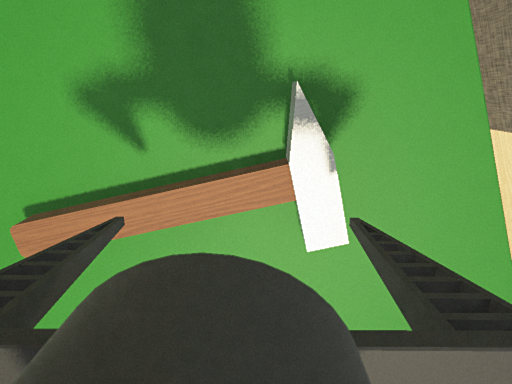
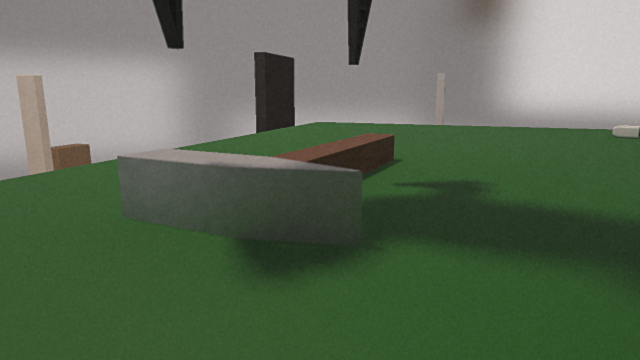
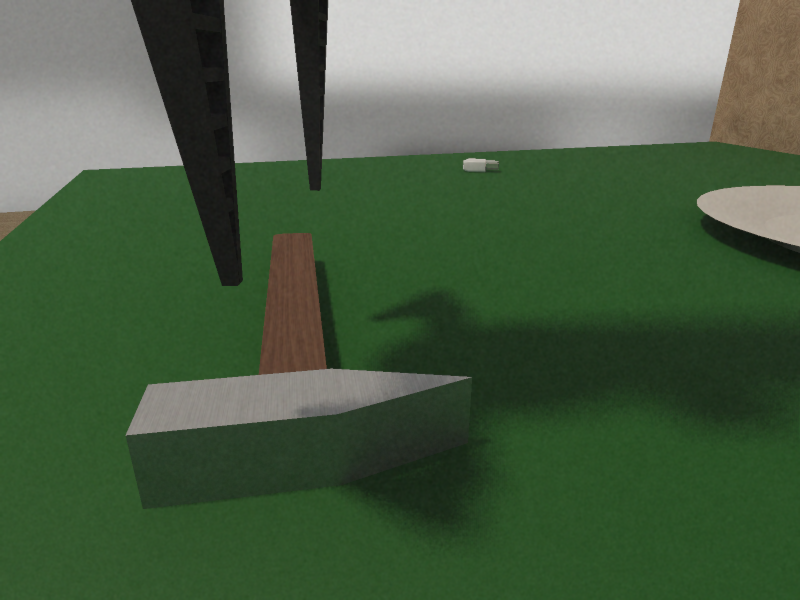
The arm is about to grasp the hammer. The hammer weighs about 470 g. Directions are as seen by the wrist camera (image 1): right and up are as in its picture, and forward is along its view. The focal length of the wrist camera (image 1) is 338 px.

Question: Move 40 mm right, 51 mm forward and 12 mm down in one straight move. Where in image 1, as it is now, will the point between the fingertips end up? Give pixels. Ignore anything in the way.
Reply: (304, 233)

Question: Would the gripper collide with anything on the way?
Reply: No.

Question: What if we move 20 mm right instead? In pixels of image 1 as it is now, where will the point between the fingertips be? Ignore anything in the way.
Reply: (278, 221)

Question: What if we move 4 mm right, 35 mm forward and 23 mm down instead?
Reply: (247, 254)

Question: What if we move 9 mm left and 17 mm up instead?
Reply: (217, 185)

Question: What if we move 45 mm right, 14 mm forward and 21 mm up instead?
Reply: (324, 179)
